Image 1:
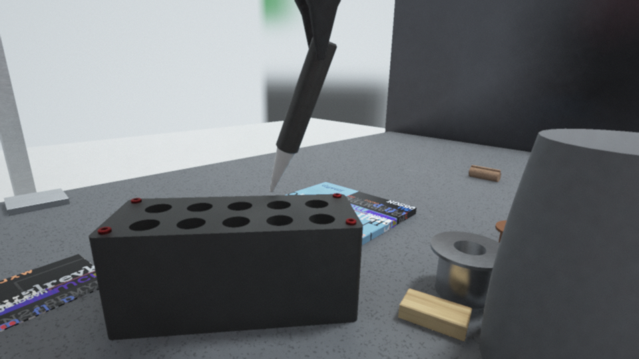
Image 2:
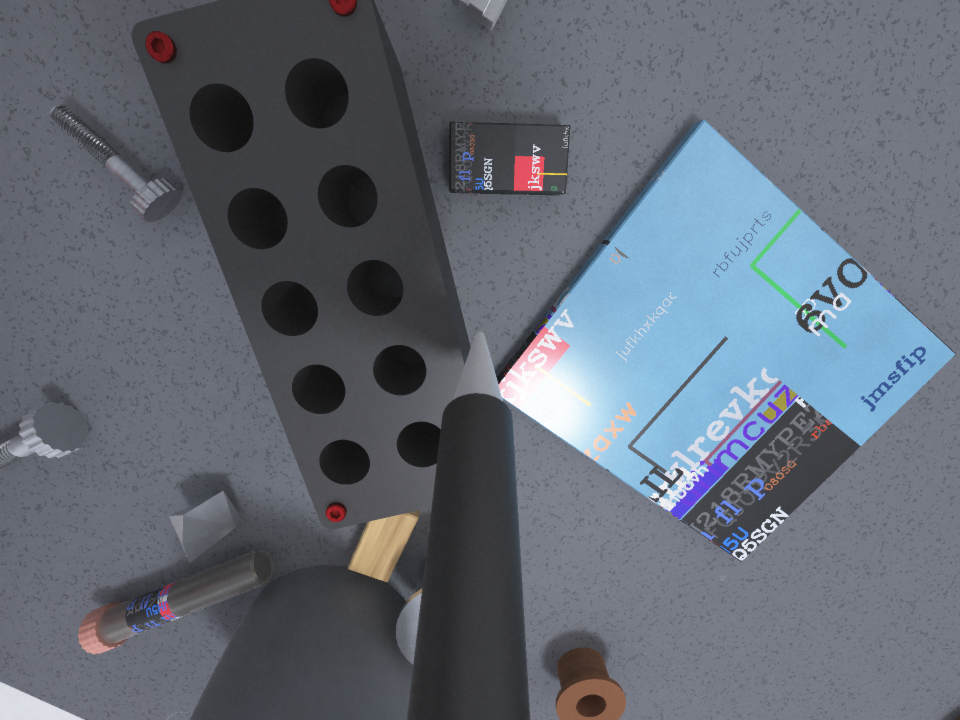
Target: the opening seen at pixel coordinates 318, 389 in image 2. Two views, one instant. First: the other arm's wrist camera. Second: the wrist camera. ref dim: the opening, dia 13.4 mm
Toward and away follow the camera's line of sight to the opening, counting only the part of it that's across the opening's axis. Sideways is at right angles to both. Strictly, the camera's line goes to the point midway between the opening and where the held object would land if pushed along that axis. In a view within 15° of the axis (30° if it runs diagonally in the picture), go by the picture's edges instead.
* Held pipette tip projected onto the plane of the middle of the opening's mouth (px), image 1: (271, 192)
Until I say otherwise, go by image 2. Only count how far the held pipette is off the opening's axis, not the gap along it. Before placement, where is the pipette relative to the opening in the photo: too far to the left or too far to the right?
It's too far to the right.
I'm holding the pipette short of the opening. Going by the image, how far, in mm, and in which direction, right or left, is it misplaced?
30 mm, right
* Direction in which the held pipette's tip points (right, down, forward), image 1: [-0.36, 0.87, 0.35]
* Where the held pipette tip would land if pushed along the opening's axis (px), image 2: (479, 334)
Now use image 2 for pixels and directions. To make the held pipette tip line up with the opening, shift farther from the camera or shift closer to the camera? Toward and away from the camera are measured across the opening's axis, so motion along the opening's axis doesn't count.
Farther
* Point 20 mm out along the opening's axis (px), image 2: (290, 422)
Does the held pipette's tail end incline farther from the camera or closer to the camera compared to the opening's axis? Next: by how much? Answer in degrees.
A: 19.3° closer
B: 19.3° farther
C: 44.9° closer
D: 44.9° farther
B
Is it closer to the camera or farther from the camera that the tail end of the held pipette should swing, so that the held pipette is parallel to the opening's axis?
Closer
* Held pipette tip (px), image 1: (271, 191)
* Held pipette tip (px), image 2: (479, 335)
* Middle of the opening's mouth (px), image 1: (279, 220)
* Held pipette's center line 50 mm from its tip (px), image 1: (298, 115)
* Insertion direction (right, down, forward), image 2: [-0.03, -0.28, 0.96]
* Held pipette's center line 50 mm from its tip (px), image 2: (474, 508)
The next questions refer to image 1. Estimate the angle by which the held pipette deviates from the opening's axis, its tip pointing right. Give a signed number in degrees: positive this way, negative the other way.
-18.9
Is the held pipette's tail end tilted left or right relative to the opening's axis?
Right
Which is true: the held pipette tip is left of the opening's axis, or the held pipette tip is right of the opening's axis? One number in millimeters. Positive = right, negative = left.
-4
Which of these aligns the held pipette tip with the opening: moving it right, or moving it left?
Right
